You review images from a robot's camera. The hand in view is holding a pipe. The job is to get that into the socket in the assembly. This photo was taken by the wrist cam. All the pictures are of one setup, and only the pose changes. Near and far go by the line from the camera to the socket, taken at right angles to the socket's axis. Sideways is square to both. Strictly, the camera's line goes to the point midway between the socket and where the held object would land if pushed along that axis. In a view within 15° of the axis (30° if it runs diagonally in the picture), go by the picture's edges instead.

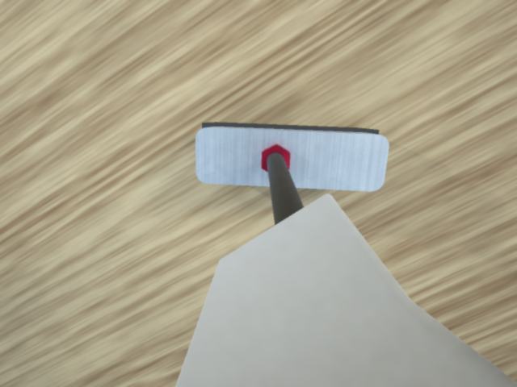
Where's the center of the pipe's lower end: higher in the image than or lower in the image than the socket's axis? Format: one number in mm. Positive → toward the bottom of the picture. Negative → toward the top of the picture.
-1.3
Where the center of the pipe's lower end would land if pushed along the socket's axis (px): [275, 158]

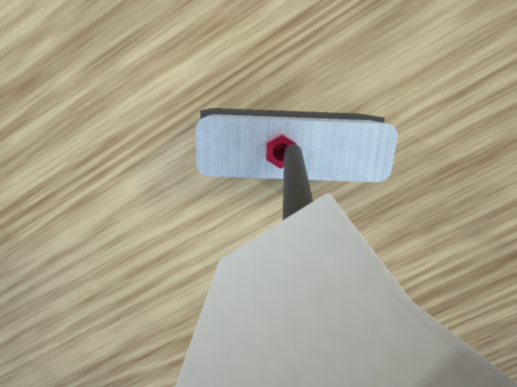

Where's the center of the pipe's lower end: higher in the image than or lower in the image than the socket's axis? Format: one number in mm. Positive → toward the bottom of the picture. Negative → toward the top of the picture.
-0.8
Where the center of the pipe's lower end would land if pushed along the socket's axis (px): [291, 150]

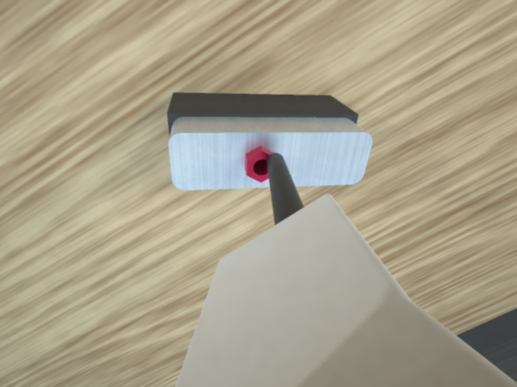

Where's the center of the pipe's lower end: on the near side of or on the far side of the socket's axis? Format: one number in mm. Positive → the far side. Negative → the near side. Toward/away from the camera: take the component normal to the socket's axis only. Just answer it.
-0.8
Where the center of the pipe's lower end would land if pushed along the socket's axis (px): [274, 160]

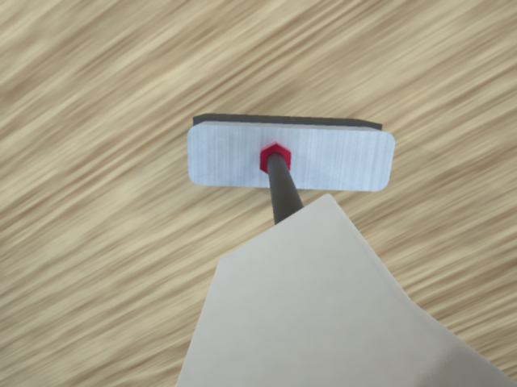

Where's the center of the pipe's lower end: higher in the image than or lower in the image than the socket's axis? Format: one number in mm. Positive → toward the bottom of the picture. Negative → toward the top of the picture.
0.0
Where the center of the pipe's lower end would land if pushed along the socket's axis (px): [275, 161]

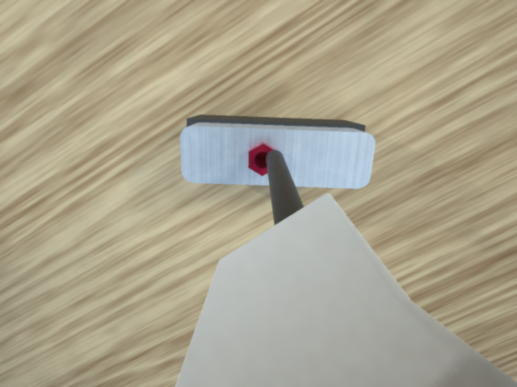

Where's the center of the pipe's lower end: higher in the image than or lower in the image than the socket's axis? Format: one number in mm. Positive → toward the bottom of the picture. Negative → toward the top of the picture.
-2.9
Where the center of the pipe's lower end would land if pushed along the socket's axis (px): [273, 154]

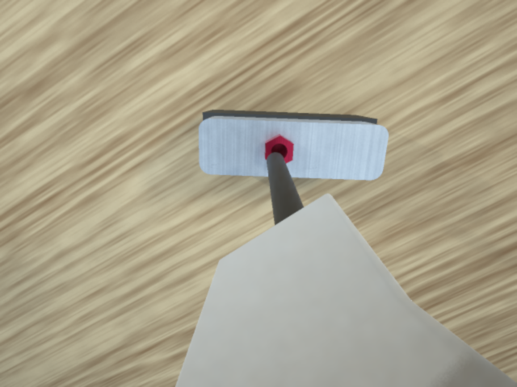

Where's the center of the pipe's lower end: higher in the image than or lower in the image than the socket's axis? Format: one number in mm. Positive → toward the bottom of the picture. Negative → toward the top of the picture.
+1.7
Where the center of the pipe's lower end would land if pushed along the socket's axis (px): [273, 155]
